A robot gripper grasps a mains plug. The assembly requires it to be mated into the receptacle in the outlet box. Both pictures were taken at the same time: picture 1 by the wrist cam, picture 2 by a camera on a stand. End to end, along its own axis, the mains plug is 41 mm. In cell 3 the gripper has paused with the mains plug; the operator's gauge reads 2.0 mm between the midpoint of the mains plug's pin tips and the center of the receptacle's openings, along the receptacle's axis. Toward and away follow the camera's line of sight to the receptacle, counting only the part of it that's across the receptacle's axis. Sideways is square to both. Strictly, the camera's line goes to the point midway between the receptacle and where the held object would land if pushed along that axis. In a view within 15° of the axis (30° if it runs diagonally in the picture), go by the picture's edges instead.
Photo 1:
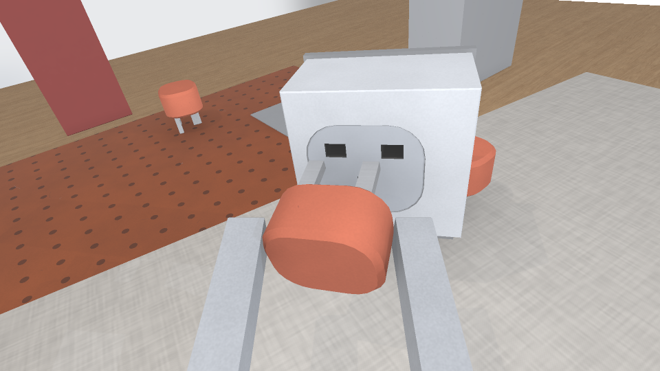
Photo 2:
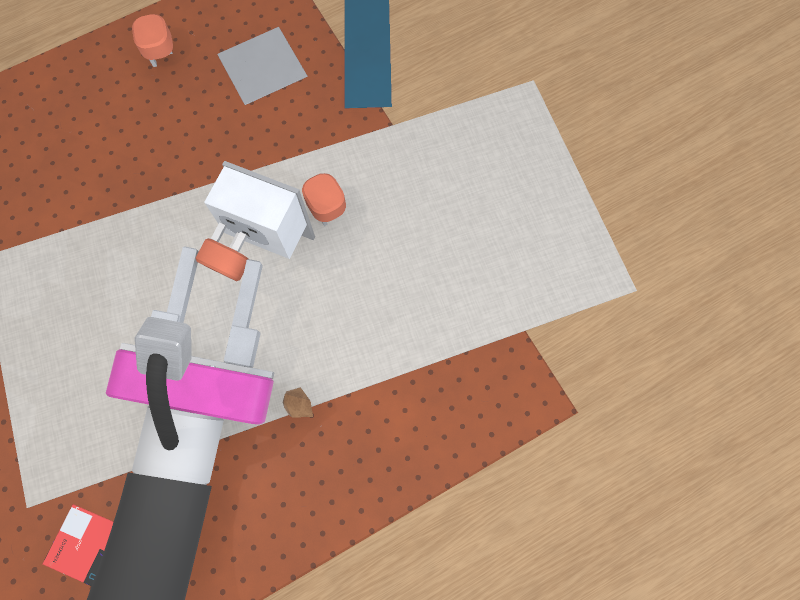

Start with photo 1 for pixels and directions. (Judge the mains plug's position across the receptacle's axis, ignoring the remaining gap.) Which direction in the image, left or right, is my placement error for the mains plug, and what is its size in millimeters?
Left, 5.1 mm
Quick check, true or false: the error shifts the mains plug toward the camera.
False
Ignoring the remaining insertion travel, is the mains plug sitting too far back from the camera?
Yes.
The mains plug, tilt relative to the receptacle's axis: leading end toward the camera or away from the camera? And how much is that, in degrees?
Toward, 10.1°
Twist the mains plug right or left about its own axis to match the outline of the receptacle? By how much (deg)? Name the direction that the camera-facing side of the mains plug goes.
Right, 3.9°
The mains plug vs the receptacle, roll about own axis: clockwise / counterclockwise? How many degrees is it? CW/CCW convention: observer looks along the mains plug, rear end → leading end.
Counterclockwise, 3.9°
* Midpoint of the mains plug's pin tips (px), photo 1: [348, 181]
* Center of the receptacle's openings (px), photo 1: [364, 171]
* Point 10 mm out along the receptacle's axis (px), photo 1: [360, 186]
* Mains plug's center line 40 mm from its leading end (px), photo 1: [321, 265]
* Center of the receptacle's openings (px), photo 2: [244, 230]
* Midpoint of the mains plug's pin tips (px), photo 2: [237, 231]
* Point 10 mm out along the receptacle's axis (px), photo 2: [239, 240]
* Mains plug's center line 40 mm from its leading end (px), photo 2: [217, 270]
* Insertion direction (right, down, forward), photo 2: [0.39, -0.88, 0.27]
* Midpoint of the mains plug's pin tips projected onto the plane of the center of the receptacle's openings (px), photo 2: [238, 229]
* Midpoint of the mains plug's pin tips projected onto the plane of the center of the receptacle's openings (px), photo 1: [349, 178]
